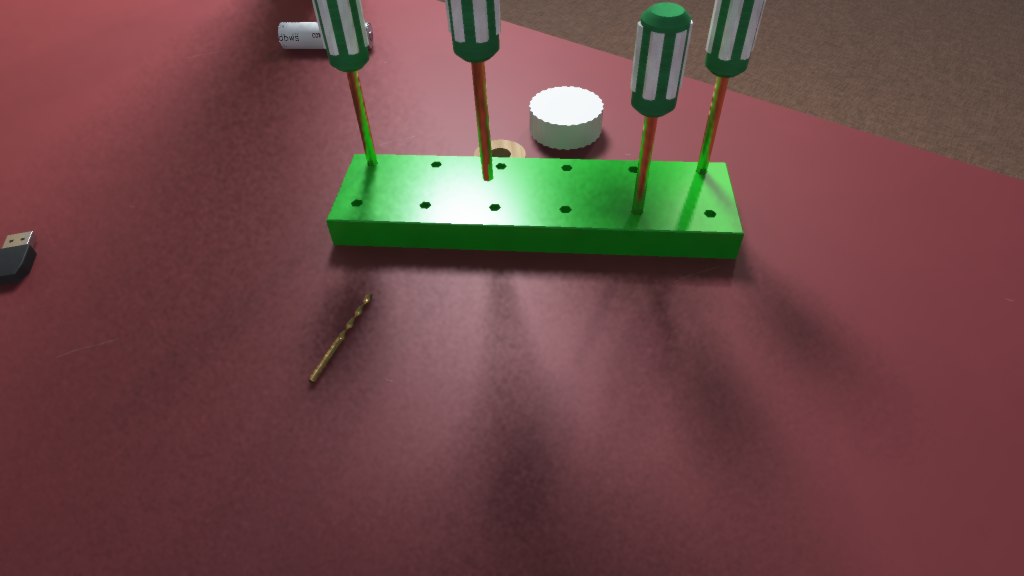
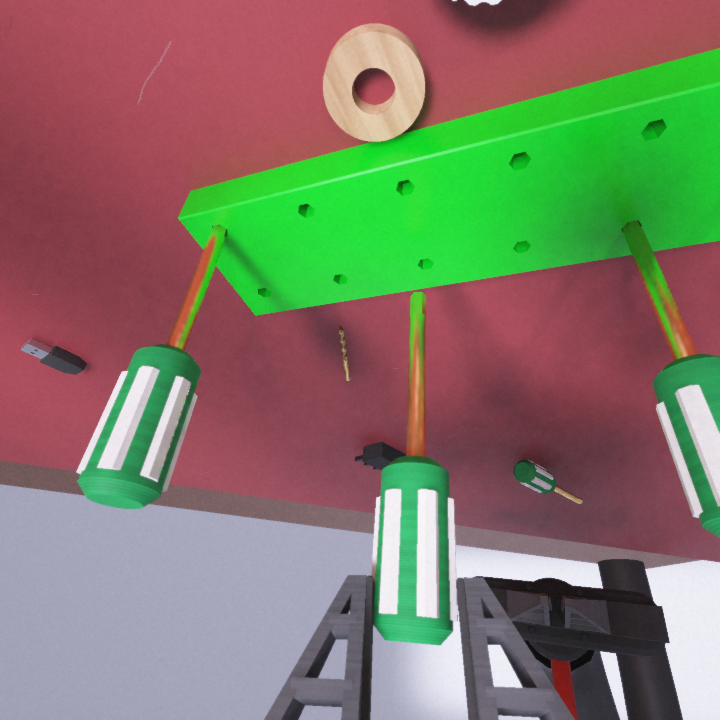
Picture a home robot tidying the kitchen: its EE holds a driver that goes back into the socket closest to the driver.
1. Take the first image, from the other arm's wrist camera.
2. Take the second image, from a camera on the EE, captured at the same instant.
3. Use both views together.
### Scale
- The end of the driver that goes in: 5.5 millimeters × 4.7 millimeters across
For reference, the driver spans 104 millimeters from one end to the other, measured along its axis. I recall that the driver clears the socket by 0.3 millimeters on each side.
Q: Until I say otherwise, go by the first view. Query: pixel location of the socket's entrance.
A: [494, 207]

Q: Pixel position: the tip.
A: [488, 178]

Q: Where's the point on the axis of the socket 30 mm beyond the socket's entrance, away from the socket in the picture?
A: [491, 156]

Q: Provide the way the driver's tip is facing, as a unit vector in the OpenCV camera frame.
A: [0.04, 0.68, 0.73]

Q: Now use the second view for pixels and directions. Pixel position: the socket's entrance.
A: [425, 264]

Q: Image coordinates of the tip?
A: [418, 295]

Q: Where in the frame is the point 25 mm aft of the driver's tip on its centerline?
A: [417, 353]

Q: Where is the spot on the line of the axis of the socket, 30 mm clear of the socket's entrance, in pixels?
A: [426, 326]

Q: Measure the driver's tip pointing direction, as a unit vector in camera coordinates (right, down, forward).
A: [0.08, -0.84, 0.54]

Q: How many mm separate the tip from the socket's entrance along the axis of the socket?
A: 16.5 mm

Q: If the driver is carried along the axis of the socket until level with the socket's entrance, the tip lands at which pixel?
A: [418, 263]

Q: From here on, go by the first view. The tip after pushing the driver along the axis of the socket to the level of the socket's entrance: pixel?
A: [489, 205]

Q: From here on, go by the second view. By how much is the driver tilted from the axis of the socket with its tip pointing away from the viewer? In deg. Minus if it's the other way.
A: -1

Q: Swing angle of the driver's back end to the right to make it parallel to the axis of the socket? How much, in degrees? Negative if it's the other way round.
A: 1

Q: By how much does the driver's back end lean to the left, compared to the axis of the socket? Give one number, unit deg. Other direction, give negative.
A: 1
